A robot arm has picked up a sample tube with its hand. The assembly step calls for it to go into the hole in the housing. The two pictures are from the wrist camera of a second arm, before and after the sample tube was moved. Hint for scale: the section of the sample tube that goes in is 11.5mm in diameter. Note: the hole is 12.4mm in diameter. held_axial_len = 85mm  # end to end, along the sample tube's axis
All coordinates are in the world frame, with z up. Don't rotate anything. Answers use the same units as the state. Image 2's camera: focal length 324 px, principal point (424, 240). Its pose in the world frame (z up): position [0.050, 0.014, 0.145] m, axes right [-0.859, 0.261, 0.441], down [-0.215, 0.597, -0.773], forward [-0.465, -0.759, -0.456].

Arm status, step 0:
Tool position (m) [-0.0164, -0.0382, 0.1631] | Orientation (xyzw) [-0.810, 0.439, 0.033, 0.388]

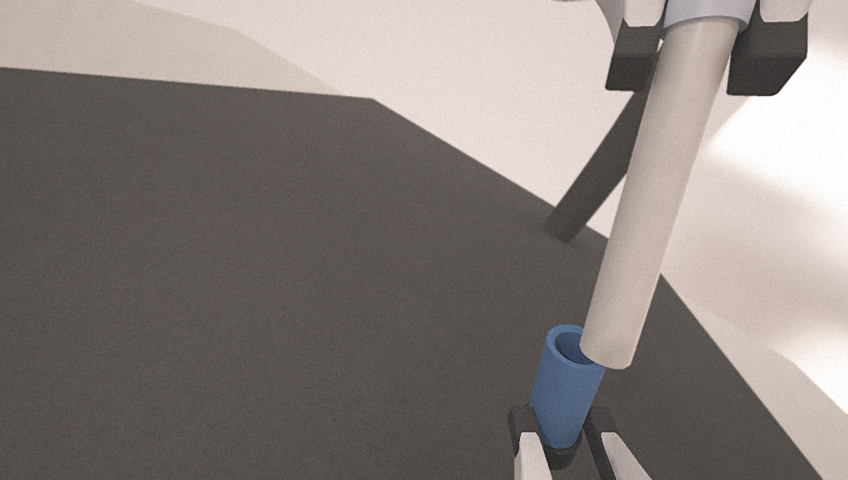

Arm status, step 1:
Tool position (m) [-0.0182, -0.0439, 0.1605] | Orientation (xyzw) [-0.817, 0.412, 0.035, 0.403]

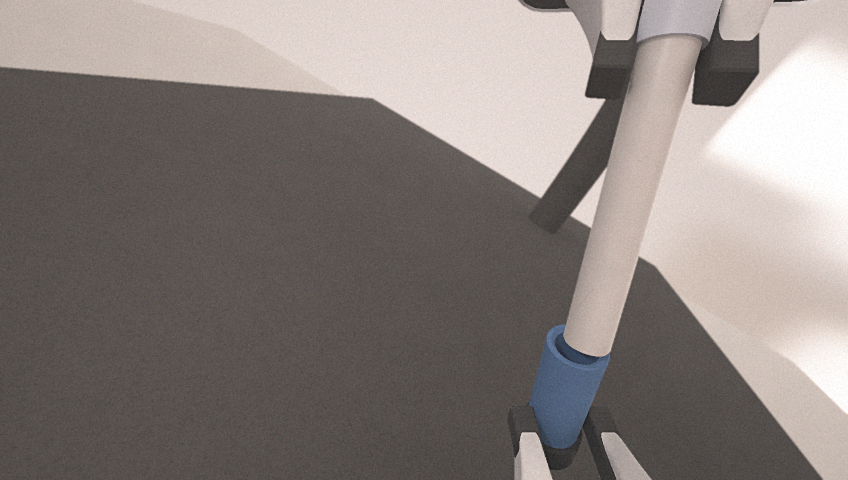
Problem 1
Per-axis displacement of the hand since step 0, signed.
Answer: [-0.0018, -0.0057, -0.0026]
